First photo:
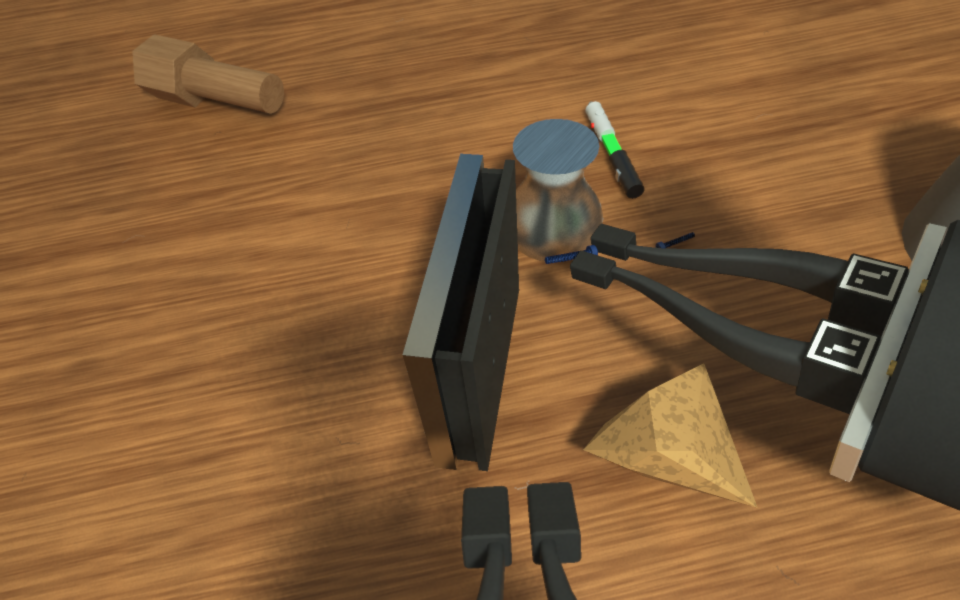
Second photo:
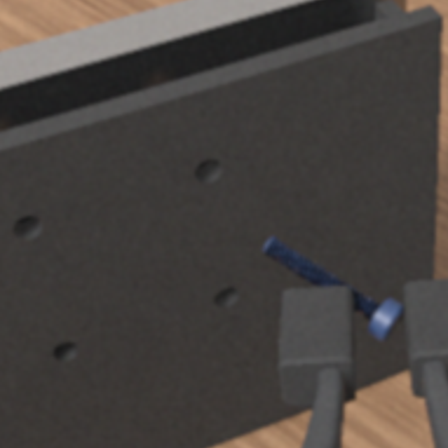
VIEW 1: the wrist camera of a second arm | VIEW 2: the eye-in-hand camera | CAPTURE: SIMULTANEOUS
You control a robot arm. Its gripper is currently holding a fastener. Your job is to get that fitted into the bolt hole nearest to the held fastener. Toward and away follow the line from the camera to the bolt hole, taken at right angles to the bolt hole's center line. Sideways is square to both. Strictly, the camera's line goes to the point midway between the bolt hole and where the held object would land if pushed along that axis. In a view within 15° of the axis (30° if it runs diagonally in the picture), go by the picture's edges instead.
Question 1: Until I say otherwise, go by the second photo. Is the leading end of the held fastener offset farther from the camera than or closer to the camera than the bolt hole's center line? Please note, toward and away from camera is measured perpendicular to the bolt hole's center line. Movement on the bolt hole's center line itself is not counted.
farther
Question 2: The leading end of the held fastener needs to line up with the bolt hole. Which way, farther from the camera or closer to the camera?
closer
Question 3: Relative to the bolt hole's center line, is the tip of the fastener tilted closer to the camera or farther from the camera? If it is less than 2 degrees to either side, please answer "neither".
closer
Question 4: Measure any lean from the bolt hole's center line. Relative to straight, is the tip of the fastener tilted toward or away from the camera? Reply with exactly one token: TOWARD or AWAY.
TOWARD
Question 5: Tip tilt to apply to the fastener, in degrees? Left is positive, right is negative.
-24°
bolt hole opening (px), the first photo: (501, 259)
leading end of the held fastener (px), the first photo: (546, 260)
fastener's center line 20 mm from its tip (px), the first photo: (591, 252)
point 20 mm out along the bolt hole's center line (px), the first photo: (553, 263)
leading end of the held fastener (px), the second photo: (269, 245)
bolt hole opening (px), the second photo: (208, 171)
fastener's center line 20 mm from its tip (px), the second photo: (387, 320)
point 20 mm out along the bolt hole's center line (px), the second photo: (259, 256)
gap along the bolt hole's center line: 17.0 mm
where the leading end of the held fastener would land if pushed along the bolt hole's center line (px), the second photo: (225, 174)
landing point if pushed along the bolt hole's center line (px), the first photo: (502, 257)
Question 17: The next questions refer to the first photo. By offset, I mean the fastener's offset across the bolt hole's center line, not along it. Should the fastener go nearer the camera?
Yes
